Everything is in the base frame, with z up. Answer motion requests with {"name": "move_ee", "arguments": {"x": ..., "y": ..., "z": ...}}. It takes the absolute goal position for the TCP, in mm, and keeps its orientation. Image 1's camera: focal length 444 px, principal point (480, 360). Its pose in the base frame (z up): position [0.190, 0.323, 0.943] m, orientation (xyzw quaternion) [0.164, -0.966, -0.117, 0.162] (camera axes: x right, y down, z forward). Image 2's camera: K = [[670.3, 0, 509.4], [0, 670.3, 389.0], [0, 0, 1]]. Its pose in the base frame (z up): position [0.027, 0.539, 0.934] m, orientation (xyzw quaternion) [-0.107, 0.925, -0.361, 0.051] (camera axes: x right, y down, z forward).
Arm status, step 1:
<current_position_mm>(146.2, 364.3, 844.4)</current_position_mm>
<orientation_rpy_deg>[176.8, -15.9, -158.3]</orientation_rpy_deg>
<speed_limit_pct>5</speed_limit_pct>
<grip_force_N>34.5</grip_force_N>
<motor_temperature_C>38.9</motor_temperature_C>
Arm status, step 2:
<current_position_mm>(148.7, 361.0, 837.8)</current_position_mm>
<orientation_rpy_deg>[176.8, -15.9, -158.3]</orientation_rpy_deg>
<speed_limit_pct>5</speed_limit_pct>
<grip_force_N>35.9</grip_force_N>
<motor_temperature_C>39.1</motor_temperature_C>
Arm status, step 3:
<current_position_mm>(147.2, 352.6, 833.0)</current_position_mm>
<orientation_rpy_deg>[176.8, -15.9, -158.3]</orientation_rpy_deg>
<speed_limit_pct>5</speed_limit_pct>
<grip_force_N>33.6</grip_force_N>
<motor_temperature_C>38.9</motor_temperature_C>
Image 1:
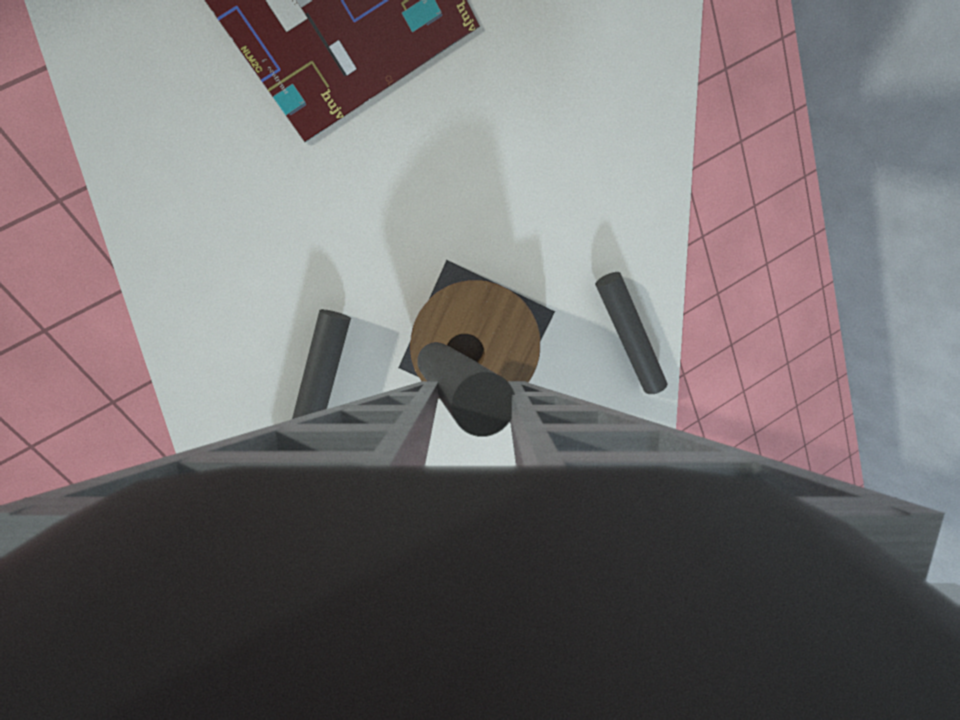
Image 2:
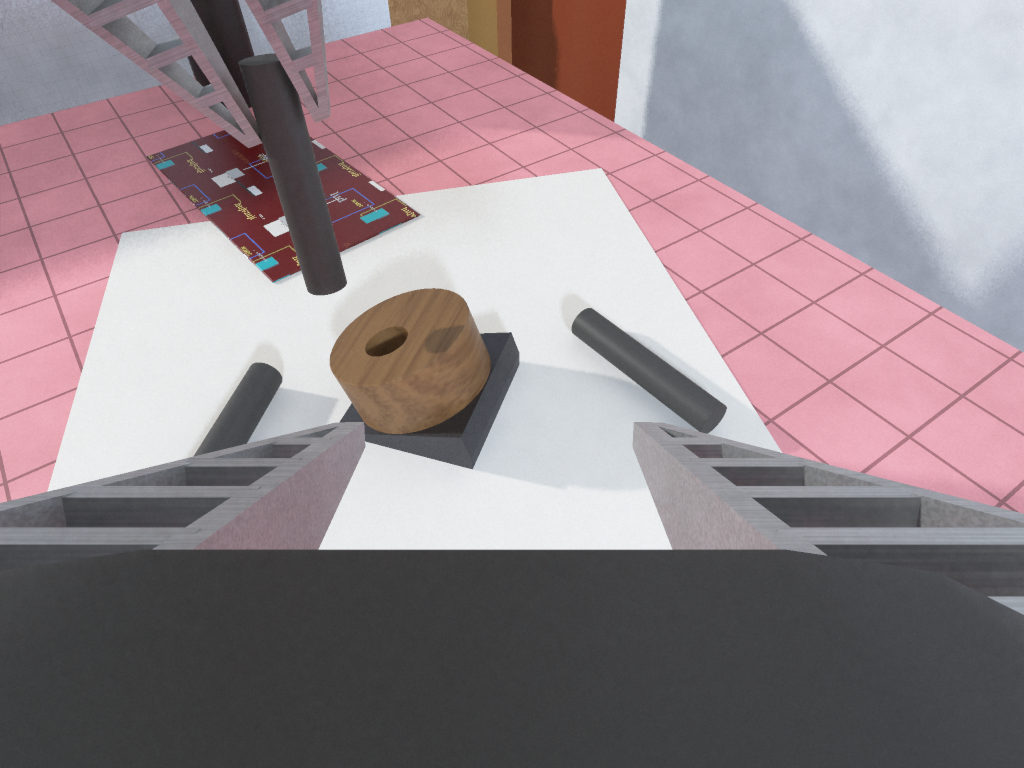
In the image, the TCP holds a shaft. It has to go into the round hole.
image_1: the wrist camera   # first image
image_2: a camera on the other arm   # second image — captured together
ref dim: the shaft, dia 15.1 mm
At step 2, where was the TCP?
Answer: (148.7, 361.0, 837.8)
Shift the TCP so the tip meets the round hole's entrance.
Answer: {"name": "move_ee", "arguments": {"x": 128.2, "y": 351.0, "z": 806.5}}
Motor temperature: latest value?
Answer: 38.9 C
